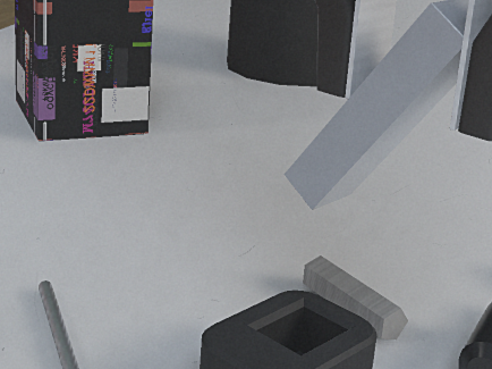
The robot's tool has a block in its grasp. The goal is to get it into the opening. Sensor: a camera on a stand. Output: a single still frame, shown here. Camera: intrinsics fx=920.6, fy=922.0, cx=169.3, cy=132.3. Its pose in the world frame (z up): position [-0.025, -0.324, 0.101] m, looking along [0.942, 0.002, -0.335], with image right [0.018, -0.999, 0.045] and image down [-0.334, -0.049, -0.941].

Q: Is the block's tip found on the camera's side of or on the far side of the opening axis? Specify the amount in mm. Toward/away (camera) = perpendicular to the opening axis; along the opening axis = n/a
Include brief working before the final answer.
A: Tip at (317, 185), opening at (302, 325)
Gap along the axis ≈ 38.9 mm
Pushed straight in, it lands at (302, 325)
Its miss has a component of 0.5 px towards the camera
Scale that way ≈ 2.03 px/mm
Offset = 0.5 / 2.03 = 0.2 mm
Answer: Camera's side, 0.2 mm
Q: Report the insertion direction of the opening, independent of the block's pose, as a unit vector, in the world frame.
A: [0.00, 0.00, -1.00]
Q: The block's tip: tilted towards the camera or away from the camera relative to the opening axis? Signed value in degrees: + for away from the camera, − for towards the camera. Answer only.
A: 20
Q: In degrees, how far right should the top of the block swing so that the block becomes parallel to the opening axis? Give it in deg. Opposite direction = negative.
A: -28
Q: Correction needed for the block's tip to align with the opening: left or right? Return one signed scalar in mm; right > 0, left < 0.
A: 0.1
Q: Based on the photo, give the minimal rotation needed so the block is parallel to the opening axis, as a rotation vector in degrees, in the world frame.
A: [-25, 23, 0]
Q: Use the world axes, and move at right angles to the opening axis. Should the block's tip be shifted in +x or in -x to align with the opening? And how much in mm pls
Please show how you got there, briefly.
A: Move right ≈ 0.1 mm, along [-0.17, -0.99, 0.00]
Move away from the camera ≈ 0.2 mm, along [0.99, -0.17, 0.00]
x: 0.1 × -0.17 + 0.2 × 0.99 = 0.2 mm
Answer: +x, 0.2 mm
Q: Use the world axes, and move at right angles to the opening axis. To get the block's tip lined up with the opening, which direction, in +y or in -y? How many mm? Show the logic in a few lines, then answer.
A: Move right ≈ 0.1 mm, along [-0.17, -0.99, 0.00]
Move away from the camera ≈ 0.2 mm, along [0.99, -0.17, 0.00]
y: 0.1 × -0.99 + 0.2 × -0.17 = -0.1 mm
Answer: -y, 0.1 mm
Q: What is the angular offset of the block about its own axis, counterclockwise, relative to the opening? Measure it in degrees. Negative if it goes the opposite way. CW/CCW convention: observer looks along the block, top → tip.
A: 2
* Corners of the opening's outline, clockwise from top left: (255, 325), (304, 301), (349, 324), (300, 351)
